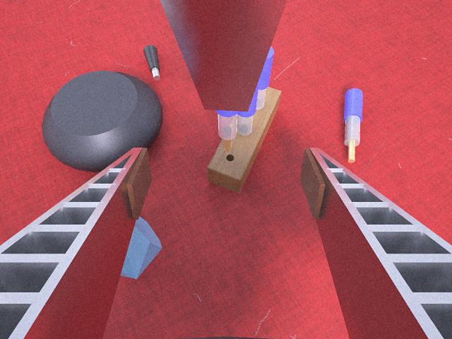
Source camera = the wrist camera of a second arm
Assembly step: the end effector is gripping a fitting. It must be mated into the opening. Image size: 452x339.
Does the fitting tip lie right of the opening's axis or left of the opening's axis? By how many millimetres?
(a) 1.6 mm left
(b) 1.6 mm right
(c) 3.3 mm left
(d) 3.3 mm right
a

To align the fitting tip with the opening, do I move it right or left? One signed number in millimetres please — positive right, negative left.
+1.6
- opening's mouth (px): (230, 157)
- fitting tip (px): (227, 148)
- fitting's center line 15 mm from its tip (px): (227, 131)
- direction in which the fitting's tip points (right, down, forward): [0.00, 0.52, 0.85]
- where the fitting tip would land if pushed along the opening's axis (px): (227, 159)
